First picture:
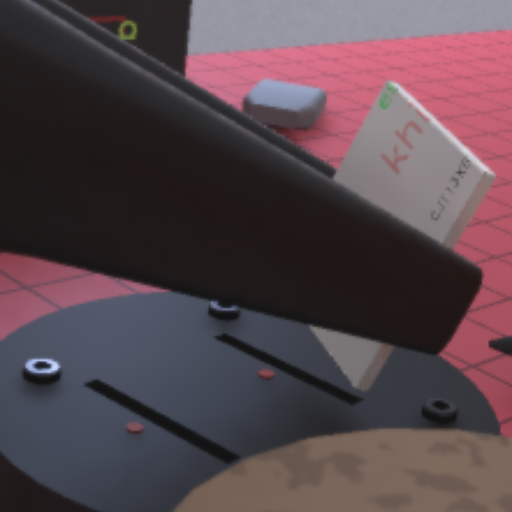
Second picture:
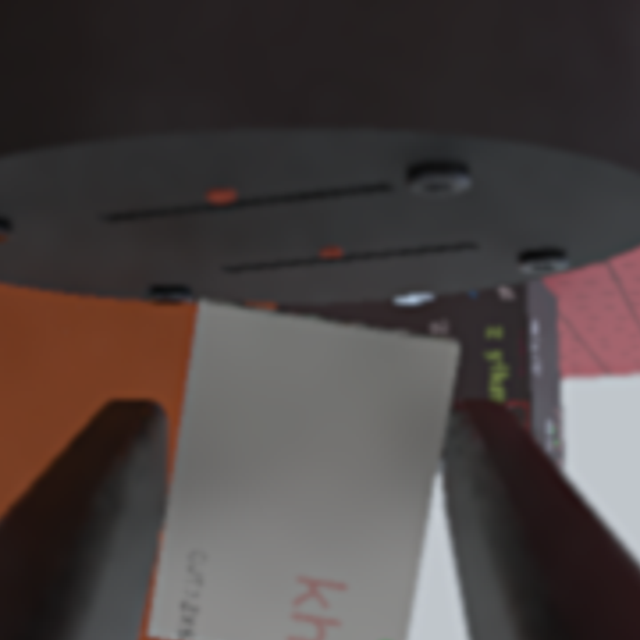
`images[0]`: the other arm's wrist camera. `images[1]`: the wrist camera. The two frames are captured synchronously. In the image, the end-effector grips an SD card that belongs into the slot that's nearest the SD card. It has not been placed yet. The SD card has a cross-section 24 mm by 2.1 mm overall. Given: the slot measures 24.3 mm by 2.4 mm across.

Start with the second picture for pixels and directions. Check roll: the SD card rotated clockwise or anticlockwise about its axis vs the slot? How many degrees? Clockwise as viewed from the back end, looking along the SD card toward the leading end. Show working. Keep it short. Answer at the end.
Across its leading end, its midline runs from x=201, y=298 to x=459, y=341
Matched to the slot, that would run from x=213, y=294 to x=453, y=346
So it's rolled about 21° clockwise
So: Clockwise, 21 degrees
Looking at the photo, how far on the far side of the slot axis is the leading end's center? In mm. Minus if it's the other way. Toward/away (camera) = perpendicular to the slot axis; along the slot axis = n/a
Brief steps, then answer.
The second picture: leading end at x=330, y=320, slot at x=346, y=258
The first picture: leading end at x=319, y=335, slot at x=286, y=367
Let g be the gap along the axis, d the offset away from the second picture's camera, and s the offset to the right in the second picture
s ≈ -1.6 mm
In the second picture it looks 5.6 mm out along the axis: 0.98 g + 0.2 d = 5.6
In the first picture it looks 3.7 mm across the axis (right is positive): 0.84 d - 0.54 s = 3.7
Solving: g = 5.0 mm, d = 3.4 mm
So: 3.4
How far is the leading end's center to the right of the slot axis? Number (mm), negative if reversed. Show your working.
Leading end at x=330, y=320, slot at x=346, y=258
Gap along the axis ≈ 5.1 mm
Pushed straight in, it lands at x=328, y=266
Its miss has a component of 17.3 px to the left
Scale that way ≈ 10.95 px/mm
Offset = 17.3 / 10.95 = 1.6 mm
So: -1.6
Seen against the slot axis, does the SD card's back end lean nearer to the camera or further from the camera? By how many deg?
Further, 17 degrees
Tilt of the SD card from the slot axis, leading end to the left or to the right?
Right
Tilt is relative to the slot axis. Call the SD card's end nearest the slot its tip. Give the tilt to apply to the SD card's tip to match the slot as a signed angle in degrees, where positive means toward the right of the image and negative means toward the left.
-11°
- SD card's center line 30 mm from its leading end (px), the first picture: x=431, y=139
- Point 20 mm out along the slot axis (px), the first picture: x=305, y=226
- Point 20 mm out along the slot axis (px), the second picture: x=351, y=480
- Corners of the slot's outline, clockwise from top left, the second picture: x=217, y=267, x=472, y=242, x=480, y=248, x=228, y=272
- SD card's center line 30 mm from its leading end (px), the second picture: x=278, y=632
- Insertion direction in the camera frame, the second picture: [-0.02, -0.98, 0.18]
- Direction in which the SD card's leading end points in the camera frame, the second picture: [0.16, -0.98, -0.11]
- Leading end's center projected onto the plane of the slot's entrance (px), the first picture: x=314, y=369
